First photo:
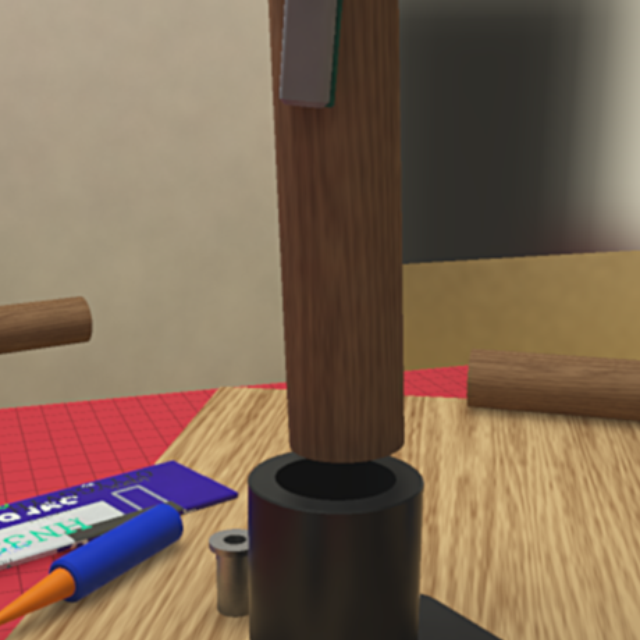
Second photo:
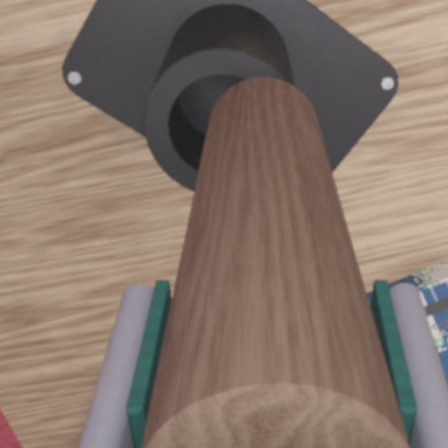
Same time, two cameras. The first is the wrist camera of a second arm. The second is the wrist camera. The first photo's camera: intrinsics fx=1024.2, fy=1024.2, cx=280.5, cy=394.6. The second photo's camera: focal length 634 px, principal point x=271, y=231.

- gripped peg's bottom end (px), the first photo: x=346, y=442
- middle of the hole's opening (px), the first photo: x=335, y=477
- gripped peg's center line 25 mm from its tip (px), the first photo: x=343, y=336
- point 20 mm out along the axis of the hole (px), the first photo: x=336, y=391
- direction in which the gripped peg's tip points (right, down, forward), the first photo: [0.05, 0.96, 0.28]
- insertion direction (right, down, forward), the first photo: [0.00, 0.96, 0.29]
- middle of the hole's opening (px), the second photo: x=222, y=128
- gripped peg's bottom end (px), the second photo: x=263, y=131
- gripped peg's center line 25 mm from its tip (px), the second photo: x=264, y=170
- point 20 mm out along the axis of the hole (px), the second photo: x=219, y=160
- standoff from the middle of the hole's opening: 4.8 mm
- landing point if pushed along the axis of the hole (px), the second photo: x=262, y=124
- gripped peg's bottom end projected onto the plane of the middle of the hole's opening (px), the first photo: x=346, y=462
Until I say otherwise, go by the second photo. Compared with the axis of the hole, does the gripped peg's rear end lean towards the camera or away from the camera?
towards
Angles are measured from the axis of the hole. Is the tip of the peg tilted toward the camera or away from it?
away
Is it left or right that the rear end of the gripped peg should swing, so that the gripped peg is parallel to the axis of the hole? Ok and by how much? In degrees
1° right
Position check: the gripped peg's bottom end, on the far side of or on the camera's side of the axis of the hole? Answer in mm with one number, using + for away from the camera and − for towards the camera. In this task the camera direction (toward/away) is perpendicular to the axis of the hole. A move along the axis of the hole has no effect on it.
-1.2
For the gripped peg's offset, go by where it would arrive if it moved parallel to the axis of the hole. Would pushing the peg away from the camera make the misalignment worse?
No
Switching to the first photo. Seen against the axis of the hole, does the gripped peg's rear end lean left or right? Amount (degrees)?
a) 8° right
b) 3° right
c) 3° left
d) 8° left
c
